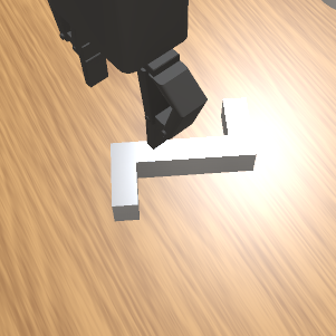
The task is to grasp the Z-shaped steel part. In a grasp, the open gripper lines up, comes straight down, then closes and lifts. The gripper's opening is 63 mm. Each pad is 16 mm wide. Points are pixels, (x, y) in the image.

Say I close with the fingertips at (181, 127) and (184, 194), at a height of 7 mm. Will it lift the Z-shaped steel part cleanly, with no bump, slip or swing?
Yes
